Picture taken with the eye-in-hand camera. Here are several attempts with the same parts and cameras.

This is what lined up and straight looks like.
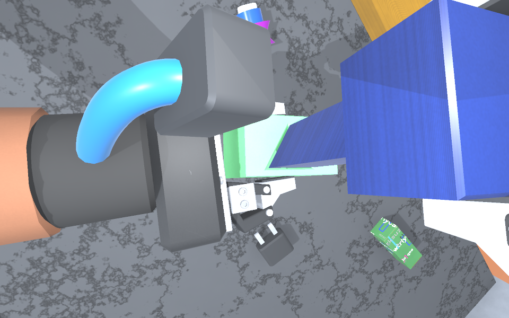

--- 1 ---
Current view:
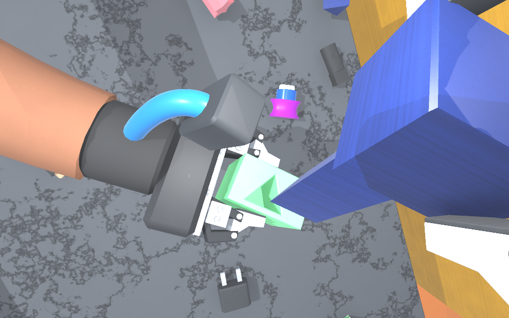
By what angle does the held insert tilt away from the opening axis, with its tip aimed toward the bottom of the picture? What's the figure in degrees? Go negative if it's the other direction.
11
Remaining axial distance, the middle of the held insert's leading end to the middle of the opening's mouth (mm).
50.3 mm

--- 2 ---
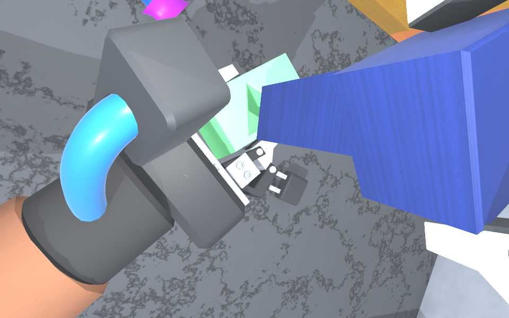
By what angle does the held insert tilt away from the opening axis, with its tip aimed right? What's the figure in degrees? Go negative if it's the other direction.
-9
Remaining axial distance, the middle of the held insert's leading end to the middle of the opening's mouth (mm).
7.9 mm

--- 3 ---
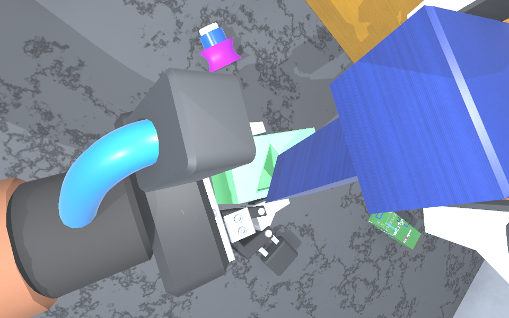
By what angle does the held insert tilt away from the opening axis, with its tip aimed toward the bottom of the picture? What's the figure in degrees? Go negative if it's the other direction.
6
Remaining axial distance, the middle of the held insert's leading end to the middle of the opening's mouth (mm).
7.2 mm

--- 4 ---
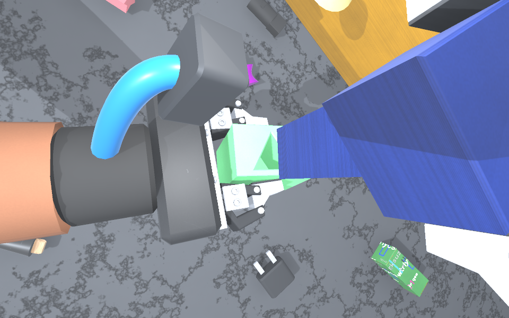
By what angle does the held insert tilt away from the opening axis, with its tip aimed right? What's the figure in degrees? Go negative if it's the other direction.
-1
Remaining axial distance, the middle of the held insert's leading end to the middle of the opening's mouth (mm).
25.6 mm

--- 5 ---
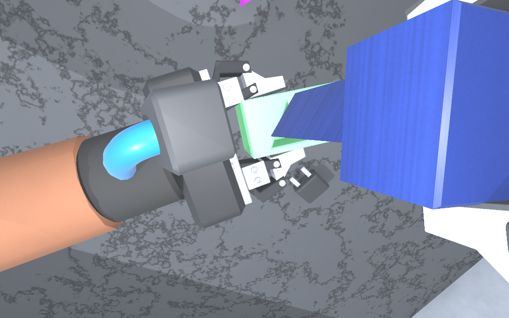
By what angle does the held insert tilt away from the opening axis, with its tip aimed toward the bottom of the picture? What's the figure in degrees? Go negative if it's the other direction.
3
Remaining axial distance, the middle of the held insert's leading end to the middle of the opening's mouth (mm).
8.9 mm

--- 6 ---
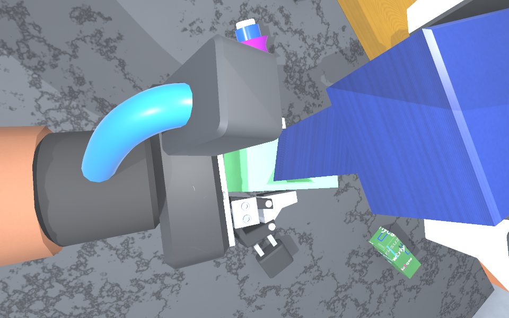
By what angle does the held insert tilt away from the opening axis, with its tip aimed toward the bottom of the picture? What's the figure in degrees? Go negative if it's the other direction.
0
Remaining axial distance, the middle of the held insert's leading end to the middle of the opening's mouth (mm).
4.6 mm
